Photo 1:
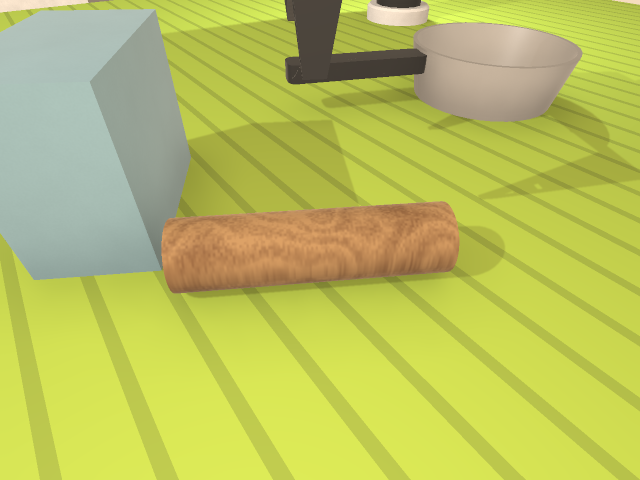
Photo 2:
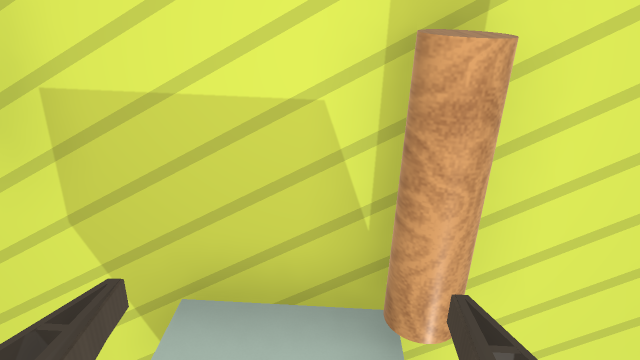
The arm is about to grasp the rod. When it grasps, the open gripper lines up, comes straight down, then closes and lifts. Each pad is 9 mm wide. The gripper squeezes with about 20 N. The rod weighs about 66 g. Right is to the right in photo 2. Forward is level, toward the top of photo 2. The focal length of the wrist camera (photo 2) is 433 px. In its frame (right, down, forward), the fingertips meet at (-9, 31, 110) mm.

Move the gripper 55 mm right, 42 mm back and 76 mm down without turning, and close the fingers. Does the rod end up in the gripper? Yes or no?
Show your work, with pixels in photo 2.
Open fingertips: (338, 263) and (522, 271)
Their height above the table: 12 mm
Way in: clear.
The fingers overlap it by 21 mm from their tips.
Width at the pads: 32 mm
Once gripped, the pads press on it head-on.
Weight: about 66 g
Center of mass: (440, 195), 38 mm horizontally from the middle of where it's gripped
The pads can hold that.
Answer: Yes
